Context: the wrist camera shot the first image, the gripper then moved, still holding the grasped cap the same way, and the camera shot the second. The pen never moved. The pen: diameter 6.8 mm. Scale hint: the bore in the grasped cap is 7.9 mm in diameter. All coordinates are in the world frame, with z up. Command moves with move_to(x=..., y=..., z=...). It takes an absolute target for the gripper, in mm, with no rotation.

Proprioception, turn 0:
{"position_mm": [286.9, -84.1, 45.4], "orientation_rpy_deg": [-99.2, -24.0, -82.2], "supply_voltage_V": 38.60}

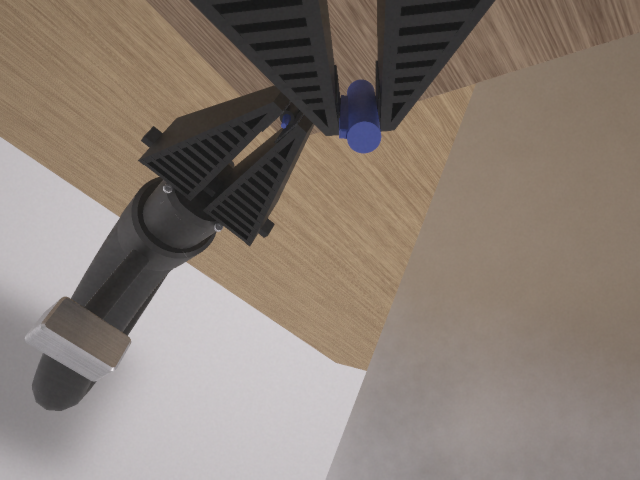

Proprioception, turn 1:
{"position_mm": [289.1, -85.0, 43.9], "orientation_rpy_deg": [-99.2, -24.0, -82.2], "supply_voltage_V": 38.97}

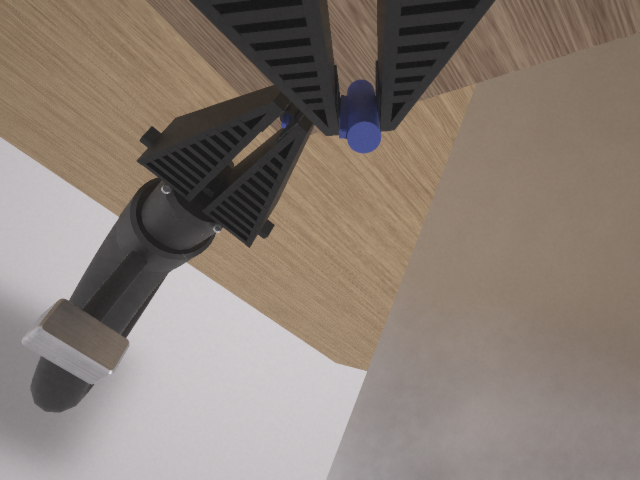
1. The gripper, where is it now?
[289.1, -85.0, 43.9]

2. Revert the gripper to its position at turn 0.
move_to(x=286.9, y=-84.1, z=45.4)
